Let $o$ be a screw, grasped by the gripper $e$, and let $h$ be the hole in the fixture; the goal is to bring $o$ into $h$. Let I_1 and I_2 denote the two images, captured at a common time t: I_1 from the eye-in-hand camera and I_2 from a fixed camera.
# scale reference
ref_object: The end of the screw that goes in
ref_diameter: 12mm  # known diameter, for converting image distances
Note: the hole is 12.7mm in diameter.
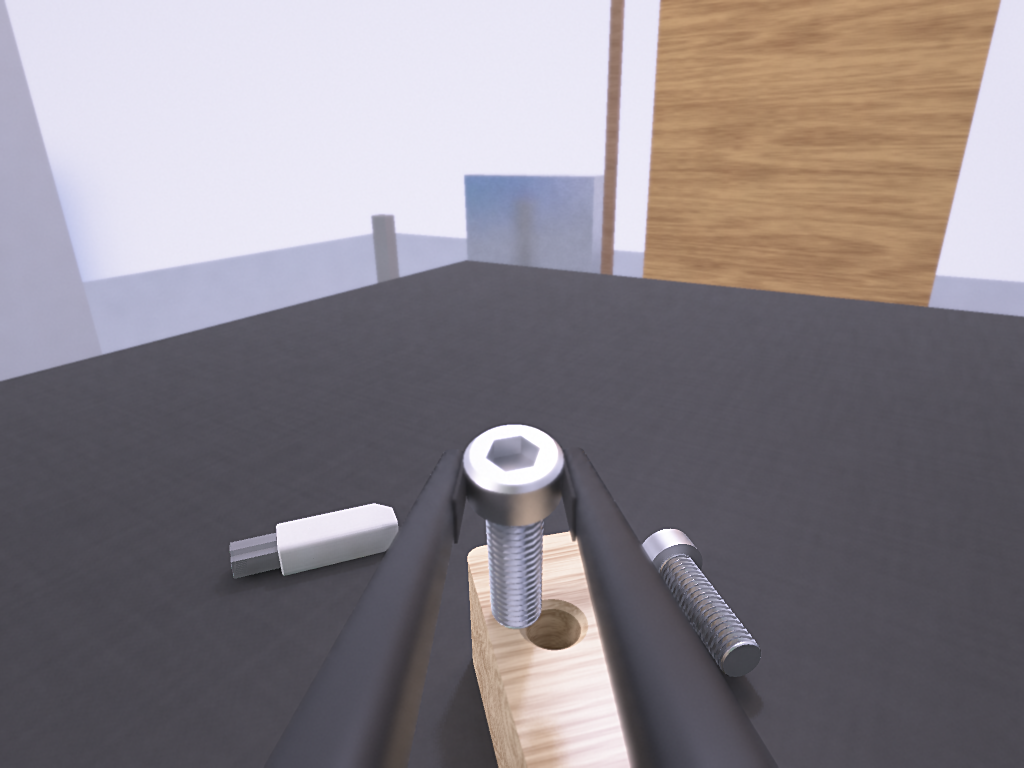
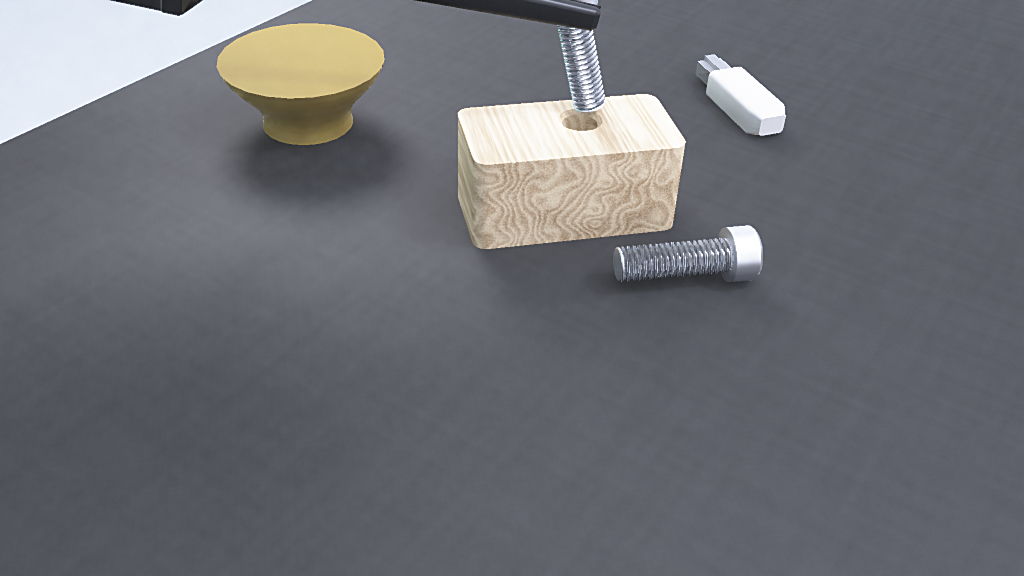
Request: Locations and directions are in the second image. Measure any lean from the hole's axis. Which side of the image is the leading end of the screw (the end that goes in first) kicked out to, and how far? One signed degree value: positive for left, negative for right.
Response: -14.0°

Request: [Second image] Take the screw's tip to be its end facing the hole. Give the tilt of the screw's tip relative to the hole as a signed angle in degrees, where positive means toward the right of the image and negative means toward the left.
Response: +14.0°

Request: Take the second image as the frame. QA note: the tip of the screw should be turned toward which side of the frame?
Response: Left

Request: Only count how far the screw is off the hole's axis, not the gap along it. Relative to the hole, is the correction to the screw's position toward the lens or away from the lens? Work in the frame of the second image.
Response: Toward the lens

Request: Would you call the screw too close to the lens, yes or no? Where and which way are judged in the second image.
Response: No

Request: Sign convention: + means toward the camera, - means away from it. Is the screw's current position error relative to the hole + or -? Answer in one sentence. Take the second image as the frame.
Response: The error is -.

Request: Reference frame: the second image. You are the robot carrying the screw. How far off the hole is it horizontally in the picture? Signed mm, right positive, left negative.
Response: +3 mm
